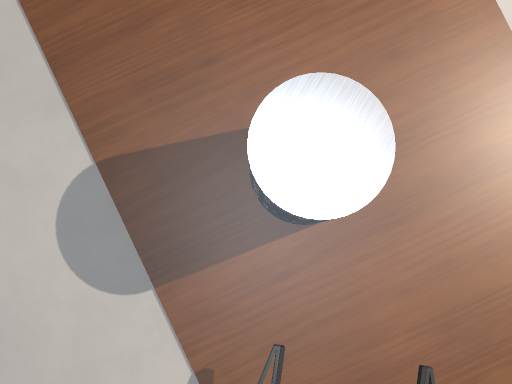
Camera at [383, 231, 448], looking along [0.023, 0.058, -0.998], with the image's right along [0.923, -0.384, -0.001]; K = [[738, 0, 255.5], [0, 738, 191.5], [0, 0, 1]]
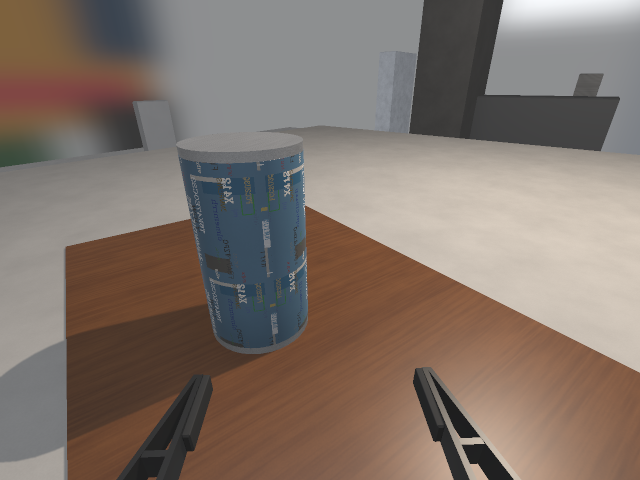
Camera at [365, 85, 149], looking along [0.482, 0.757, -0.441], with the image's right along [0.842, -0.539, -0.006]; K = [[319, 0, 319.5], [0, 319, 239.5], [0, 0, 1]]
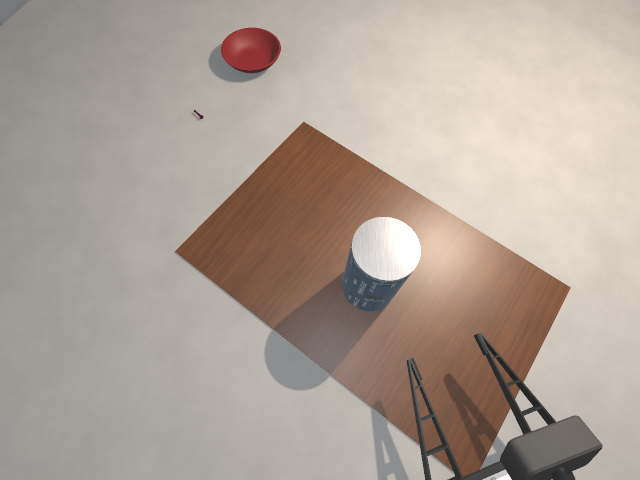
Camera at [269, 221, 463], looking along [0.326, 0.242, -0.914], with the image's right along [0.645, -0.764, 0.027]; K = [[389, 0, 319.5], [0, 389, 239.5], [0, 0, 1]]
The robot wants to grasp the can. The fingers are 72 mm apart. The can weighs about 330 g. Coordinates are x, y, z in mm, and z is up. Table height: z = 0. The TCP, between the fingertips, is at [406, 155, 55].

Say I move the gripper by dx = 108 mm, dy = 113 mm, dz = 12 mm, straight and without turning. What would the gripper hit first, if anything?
The can

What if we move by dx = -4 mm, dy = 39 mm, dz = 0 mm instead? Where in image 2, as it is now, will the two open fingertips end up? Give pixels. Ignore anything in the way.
[177, 322] and [340, 318]

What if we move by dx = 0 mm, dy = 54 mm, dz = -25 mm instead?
[189, 341] and [328, 337]
